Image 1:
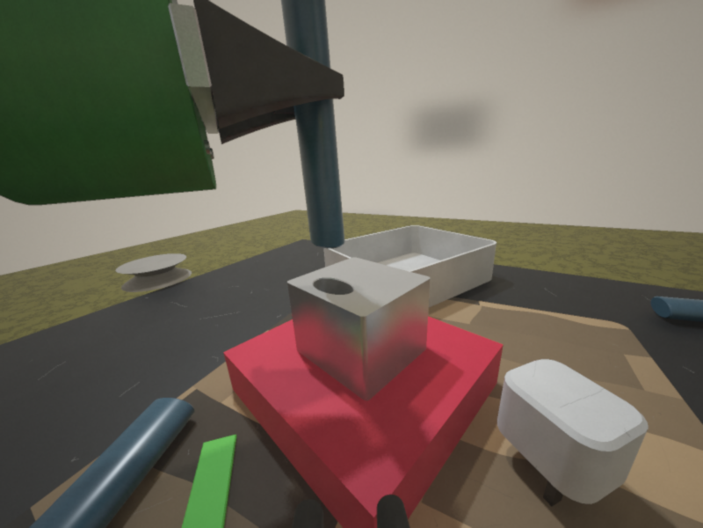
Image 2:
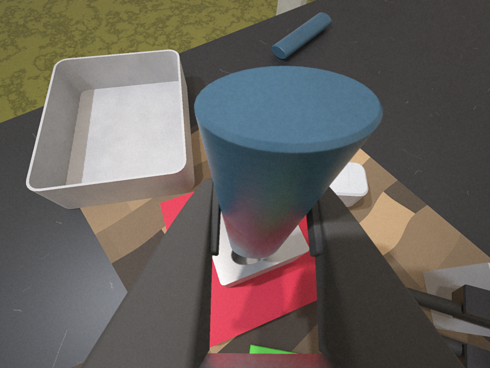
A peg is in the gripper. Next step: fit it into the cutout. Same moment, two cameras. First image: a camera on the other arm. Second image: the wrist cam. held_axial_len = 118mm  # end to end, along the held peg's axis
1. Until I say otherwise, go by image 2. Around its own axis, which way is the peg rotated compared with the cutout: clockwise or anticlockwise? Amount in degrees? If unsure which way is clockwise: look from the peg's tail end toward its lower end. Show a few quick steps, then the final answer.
Across its lower end, its midline runs from [232, 243] to [277, 244]
Matched to the cutout, that would run from [233, 252] to [275, 235]
So it's rolled about 21° clockwise
Final answer: Clockwise, 21°

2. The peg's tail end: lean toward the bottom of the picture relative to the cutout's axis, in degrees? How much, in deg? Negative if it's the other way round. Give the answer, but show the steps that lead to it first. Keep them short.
Lower end at [254, 243]
50 mm back along its center line: [260, 221]
If it were straight, that would be at [261, 219]
The difference has a component of 2.0 px toward the bottom of the picture
At about 2.37 px/mm, that's 2.0 / 2.37 = 0.8 mm
Its tail end leans asin(0.8 / 50) = 1° that way, so its lower end points toward the top of the picture
Final answer: 1

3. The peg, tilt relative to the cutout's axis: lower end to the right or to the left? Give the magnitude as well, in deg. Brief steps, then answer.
Lower end at [254, 243]
50 mm back along its center line: [260, 221]
If it were straight, that would be at [261, 219]
The difference has a component of 1.4 px to the left
At about 2.44 px/mm, that's 1.4 / 2.44 = 0.6 mm
Its tail end leans asin(0.6 / 50) = 1° that way, so its lower end points to the right
Final answer: Right, 1°

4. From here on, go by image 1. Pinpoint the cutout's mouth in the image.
[332, 285]

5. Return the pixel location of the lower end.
[327, 242]

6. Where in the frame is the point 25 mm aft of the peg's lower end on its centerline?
[322, 195]

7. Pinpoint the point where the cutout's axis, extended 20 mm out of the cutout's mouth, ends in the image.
[330, 252]

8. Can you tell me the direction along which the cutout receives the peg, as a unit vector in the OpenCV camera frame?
[0.05, 0.94, 0.34]

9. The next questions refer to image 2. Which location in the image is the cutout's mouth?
[252, 249]

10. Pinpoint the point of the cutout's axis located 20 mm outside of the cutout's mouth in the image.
[253, 244]

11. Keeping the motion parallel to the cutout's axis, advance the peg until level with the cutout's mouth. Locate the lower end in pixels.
[252, 251]

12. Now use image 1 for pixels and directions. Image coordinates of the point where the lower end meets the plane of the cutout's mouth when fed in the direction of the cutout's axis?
[331, 286]
